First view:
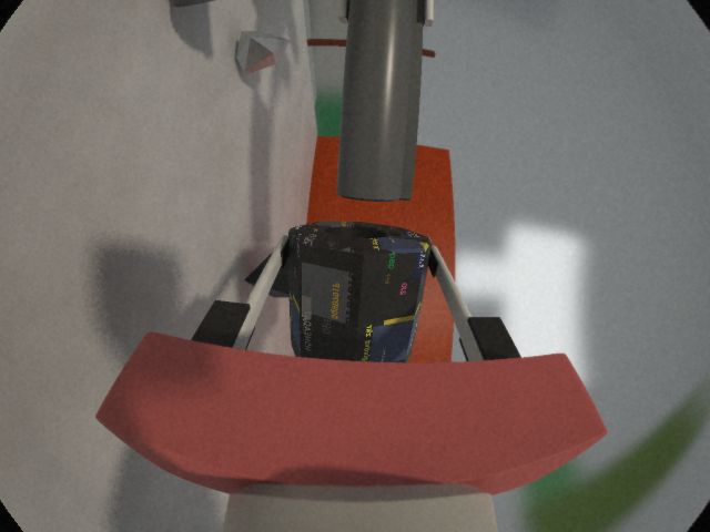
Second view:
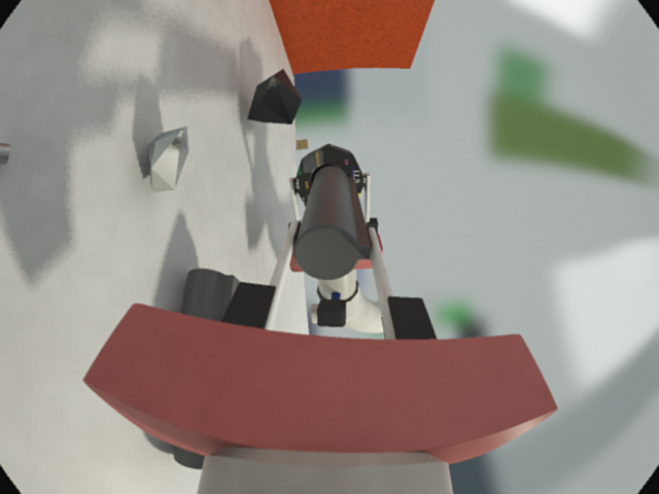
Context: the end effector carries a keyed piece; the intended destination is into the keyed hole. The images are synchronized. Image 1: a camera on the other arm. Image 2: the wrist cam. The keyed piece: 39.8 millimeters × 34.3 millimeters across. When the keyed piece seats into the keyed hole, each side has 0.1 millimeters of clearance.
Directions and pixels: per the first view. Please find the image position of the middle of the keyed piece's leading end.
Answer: [368, 196]
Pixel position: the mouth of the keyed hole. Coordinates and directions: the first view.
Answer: [356, 230]
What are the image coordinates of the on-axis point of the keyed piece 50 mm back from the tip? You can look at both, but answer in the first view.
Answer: [374, 105]
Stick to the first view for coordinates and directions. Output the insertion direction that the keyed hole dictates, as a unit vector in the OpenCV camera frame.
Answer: [-0.07, 0.95, 0.31]
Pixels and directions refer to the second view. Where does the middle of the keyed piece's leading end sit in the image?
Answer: [331, 182]
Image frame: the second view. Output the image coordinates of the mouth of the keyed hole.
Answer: [326, 180]
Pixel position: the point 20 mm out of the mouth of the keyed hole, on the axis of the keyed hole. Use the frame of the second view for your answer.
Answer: [326, 183]
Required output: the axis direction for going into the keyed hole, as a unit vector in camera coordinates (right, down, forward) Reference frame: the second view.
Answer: [0.02, -0.45, 0.89]
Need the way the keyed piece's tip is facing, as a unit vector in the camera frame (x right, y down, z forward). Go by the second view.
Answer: [0.02, -0.52, 0.85]
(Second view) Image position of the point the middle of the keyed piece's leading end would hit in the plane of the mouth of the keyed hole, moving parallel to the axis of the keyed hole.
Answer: [331, 178]
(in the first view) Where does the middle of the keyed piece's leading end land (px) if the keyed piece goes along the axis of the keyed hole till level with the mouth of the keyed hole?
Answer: [365, 230]
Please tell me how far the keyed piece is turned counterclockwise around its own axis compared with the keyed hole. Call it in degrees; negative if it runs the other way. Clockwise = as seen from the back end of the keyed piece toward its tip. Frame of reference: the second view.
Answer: 0
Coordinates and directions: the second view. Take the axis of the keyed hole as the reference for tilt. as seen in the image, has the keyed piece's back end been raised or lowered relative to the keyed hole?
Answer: it's been lowered.
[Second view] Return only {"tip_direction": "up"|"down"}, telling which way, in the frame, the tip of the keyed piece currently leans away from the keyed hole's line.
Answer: {"tip_direction": "up"}
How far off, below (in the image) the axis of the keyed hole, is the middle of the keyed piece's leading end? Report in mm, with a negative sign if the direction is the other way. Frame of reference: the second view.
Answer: -1.5
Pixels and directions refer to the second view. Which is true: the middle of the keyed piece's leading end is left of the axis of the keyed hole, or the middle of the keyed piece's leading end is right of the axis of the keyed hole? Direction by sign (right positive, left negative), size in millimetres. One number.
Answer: 4.8
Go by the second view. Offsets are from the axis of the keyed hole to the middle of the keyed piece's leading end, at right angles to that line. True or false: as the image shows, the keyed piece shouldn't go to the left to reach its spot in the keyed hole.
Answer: False
